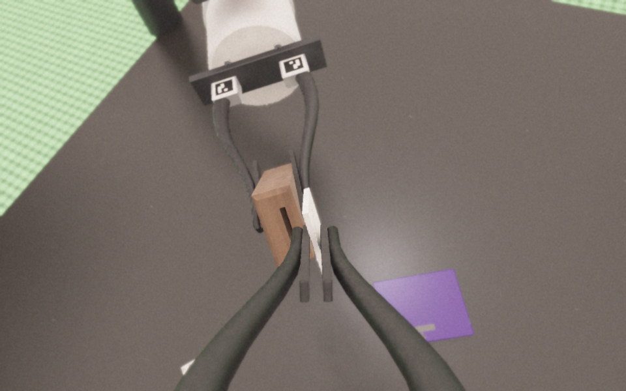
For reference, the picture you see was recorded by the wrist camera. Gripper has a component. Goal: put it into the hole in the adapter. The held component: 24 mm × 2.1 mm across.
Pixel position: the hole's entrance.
[290, 232]
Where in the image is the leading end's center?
[315, 215]
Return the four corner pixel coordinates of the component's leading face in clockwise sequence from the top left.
[304, 189], [309, 187], [325, 240], [320, 241]
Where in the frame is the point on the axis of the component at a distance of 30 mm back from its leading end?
[315, 243]
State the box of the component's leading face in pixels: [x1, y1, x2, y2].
[304, 187, 325, 241]
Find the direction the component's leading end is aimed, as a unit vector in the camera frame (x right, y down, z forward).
[0.00, -0.27, 0.96]
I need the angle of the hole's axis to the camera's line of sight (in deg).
21 degrees
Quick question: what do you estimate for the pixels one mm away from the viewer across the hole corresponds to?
2.1
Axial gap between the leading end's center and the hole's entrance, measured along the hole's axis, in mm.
13 mm
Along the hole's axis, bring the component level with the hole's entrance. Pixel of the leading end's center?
[314, 206]
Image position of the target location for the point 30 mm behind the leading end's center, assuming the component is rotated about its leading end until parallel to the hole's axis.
[315, 243]
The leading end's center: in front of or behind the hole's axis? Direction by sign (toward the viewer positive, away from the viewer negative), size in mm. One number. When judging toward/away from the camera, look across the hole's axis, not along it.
13
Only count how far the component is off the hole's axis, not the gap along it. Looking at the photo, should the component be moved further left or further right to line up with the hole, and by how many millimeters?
Further left, 10 mm
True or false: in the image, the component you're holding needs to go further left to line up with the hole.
True
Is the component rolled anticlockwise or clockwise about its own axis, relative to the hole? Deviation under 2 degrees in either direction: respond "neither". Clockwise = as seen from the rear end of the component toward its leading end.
neither
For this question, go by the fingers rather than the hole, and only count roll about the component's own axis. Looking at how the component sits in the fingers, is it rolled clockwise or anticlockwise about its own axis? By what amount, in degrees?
anticlockwise, 16 degrees
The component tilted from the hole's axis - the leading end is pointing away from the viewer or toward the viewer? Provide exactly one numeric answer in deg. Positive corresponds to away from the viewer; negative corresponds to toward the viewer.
0
